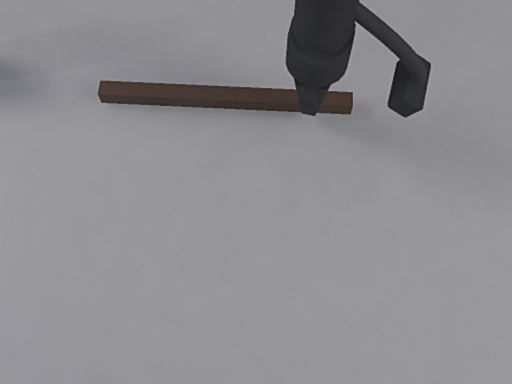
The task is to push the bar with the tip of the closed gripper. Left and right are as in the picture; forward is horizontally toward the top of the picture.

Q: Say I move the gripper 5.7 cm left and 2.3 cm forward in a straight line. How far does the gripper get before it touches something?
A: About 0.9 cm
